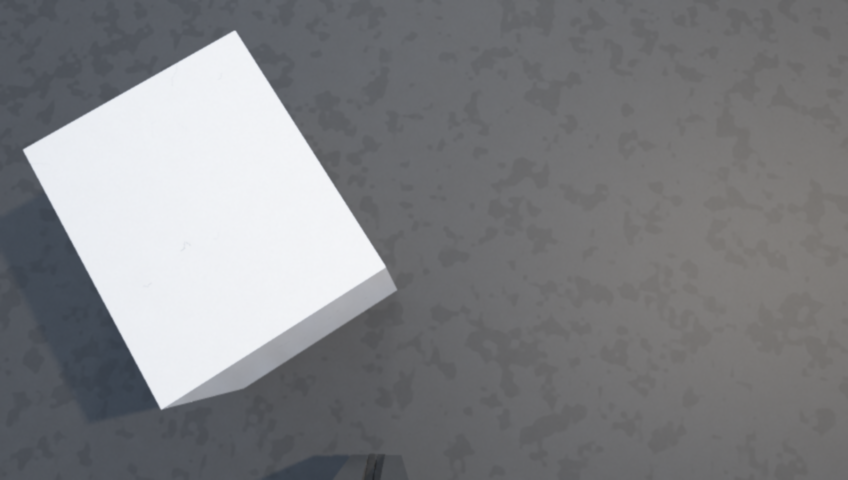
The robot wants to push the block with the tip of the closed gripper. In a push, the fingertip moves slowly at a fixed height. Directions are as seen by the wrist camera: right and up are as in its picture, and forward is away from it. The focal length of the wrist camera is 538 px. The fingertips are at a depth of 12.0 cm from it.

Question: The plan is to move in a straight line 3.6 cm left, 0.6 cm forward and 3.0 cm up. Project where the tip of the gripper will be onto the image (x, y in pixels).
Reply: (224, 334)

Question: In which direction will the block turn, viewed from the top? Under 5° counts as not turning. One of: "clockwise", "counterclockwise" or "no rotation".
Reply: clockwise
